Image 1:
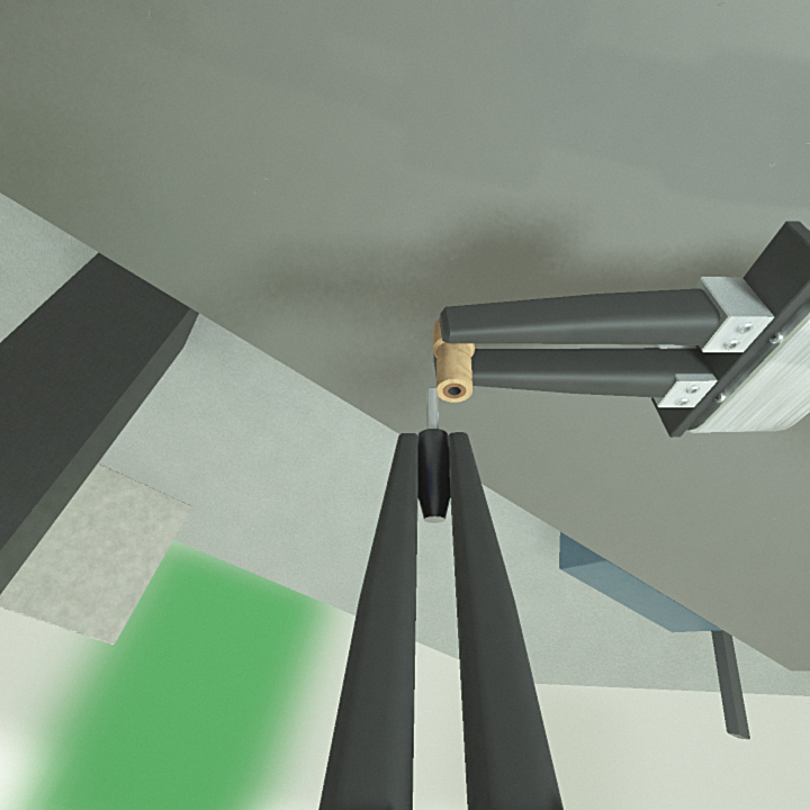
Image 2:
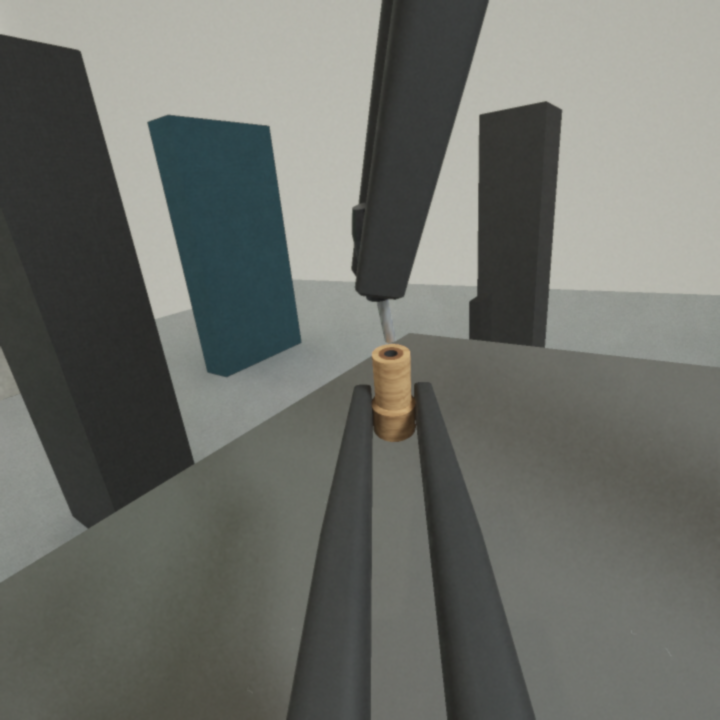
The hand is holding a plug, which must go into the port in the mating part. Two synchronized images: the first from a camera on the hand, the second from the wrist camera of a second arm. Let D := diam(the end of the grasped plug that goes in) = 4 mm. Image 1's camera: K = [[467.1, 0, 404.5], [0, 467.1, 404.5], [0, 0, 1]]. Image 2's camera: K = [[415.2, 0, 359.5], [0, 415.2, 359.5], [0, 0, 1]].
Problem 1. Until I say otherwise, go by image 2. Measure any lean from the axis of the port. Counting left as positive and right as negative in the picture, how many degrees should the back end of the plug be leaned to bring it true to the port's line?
-8°
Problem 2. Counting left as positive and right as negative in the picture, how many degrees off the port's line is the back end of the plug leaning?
8°
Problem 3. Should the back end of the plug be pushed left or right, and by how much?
Right, 8°
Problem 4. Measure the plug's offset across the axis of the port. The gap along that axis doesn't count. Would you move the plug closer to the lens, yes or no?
Yes
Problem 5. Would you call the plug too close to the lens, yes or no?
No
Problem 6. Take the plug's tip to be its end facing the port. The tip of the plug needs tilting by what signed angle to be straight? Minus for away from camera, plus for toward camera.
+3°
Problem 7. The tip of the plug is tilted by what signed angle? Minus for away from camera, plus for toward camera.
-3°
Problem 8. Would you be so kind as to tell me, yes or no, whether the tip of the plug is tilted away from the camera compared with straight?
Yes
